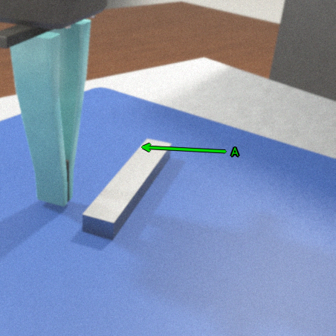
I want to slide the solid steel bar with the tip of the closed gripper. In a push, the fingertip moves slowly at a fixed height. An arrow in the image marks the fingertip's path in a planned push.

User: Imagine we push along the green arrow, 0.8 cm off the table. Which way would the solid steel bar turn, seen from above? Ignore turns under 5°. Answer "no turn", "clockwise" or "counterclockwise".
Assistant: counterclockwise
